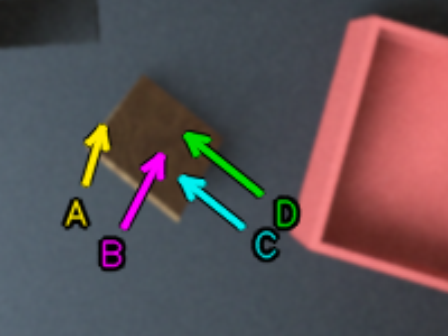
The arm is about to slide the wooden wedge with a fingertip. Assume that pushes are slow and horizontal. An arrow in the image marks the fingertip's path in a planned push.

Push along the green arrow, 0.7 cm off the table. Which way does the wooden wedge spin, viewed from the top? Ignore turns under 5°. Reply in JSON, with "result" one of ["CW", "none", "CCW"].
{"result": "CCW"}
